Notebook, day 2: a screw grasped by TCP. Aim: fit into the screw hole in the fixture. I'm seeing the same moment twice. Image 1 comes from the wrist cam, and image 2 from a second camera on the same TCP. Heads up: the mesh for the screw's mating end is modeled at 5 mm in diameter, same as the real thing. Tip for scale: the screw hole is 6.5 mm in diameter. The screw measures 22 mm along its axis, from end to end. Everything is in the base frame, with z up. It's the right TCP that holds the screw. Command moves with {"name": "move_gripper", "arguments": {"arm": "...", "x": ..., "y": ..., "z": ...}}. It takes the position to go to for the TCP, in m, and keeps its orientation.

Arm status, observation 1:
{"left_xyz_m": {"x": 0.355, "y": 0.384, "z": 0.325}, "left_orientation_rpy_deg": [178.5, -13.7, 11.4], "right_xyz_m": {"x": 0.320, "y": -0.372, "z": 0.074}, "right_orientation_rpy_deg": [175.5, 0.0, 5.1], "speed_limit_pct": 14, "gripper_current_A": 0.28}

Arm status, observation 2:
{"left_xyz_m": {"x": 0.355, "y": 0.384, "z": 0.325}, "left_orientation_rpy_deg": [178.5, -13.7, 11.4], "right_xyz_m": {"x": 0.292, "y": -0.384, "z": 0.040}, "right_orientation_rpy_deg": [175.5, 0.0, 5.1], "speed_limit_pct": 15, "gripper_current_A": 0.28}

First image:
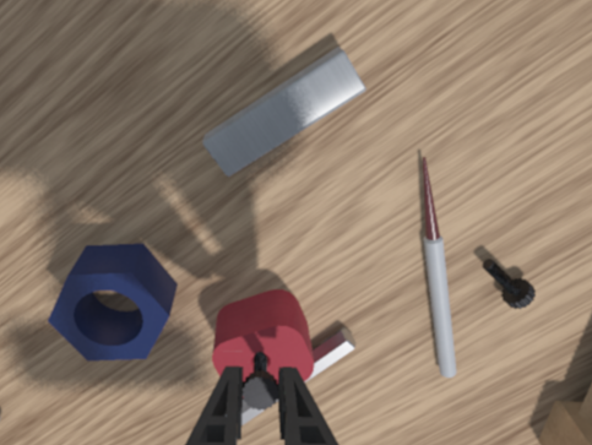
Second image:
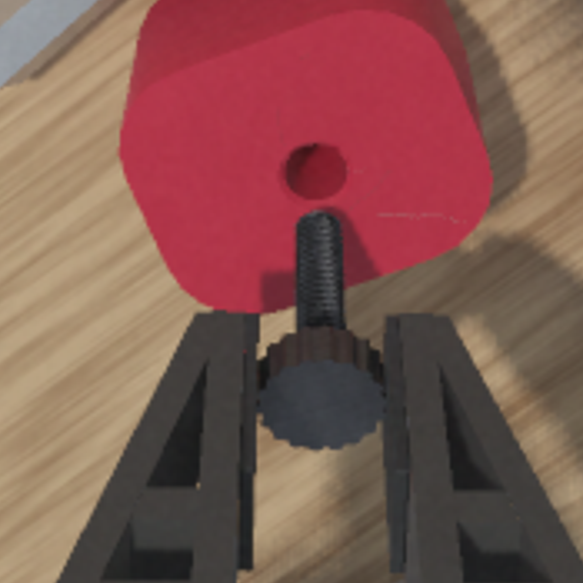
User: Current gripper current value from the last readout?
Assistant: 0.28 A

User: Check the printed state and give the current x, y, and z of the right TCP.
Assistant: {"x": 0.292, "y": -0.384, "z": 0.040}

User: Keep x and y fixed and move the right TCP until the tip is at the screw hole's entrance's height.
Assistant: {"name": "move_gripper", "arguments": {"arm": "right", "x": 0.292, "y": -0.384, "z": 0.037}}
